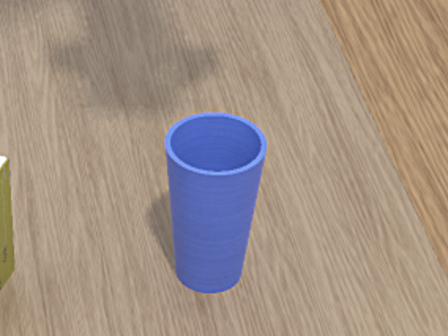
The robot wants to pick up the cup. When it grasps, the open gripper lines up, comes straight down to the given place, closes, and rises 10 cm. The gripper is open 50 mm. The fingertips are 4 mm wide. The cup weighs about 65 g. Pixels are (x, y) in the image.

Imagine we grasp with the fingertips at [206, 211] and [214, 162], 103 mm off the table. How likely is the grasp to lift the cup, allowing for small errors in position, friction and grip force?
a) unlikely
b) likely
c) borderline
b
